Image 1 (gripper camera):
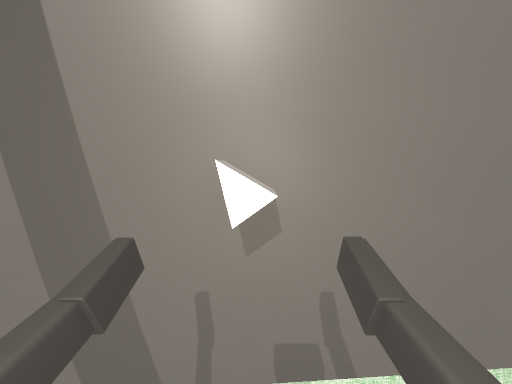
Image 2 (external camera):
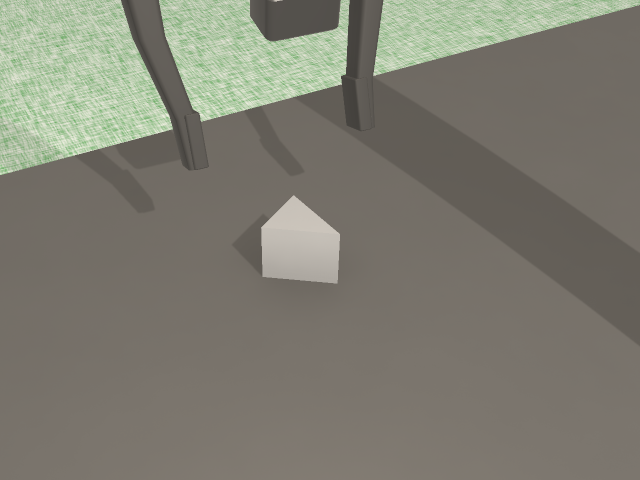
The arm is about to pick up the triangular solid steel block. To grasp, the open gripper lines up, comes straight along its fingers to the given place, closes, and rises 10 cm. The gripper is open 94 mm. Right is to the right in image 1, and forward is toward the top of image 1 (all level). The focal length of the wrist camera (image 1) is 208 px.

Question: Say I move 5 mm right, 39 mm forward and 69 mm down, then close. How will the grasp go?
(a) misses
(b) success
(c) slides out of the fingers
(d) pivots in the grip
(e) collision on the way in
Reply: b

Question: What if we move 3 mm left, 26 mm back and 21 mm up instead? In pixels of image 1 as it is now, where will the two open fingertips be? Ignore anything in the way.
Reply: [105, 340] and [347, 341]

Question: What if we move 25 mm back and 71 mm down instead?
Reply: [191, 246] and [304, 245]

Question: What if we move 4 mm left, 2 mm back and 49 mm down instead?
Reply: [174, 227] and [307, 227]

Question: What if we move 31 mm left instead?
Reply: [76, 253] and [273, 252]

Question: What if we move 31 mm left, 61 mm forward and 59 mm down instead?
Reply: [138, 138] and [268, 137]

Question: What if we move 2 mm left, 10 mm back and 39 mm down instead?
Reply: [171, 243] and [312, 243]

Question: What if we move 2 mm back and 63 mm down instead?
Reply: [186, 222] and [307, 221]

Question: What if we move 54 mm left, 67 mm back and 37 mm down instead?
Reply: [99, 323] and [234, 323]
